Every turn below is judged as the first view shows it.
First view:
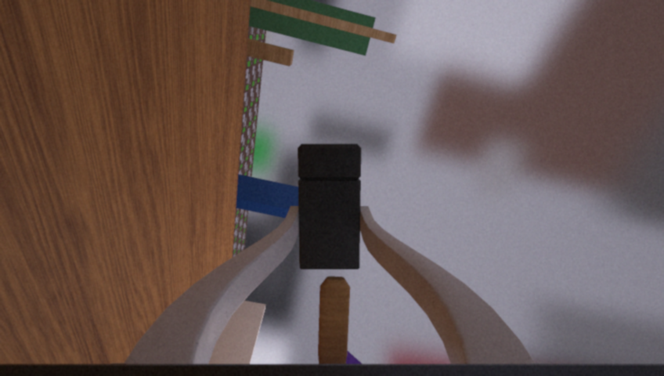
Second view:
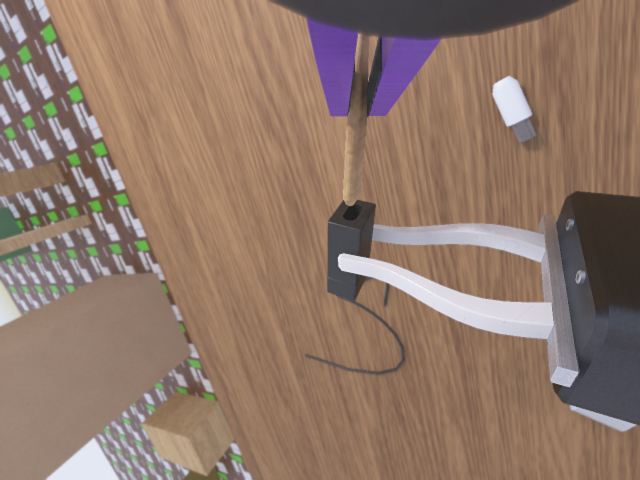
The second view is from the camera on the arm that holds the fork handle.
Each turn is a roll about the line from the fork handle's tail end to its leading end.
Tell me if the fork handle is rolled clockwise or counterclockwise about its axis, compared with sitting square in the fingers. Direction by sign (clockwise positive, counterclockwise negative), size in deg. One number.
-22
